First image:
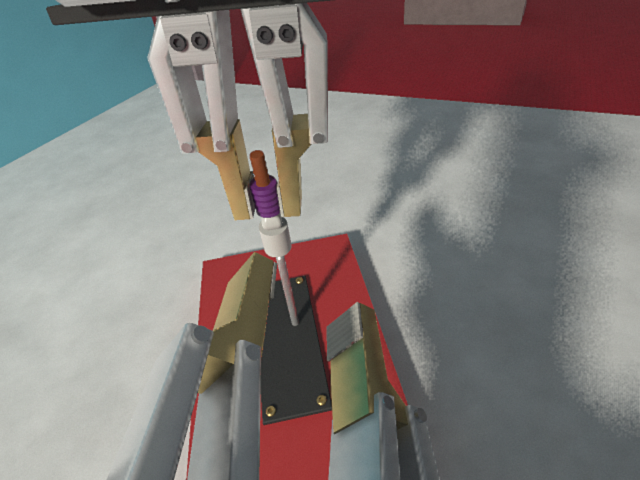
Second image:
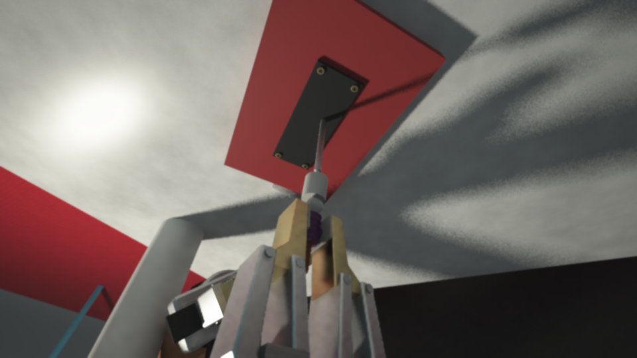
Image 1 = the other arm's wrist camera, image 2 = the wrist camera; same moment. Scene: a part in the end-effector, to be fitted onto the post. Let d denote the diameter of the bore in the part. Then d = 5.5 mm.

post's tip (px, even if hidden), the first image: (279, 255)
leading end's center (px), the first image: (278, 247)
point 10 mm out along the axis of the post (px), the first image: (276, 242)
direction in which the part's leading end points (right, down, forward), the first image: [0.08, 0.68, 0.73]
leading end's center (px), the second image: (316, 178)
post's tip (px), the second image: (317, 172)
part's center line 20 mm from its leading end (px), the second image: (312, 202)
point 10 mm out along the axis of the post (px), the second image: (316, 182)
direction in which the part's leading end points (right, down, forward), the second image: [0.12, -0.77, 0.63]
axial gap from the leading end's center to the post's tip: 6.4 mm
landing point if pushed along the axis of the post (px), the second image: (317, 172)
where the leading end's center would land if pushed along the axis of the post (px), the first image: (280, 255)
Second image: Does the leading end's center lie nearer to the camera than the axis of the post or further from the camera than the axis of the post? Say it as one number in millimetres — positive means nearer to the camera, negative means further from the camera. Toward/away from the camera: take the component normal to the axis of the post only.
-0.1
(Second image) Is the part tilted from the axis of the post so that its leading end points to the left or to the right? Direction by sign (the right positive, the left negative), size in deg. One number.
1.9
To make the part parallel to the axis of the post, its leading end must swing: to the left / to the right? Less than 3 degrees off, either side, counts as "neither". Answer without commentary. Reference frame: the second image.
neither
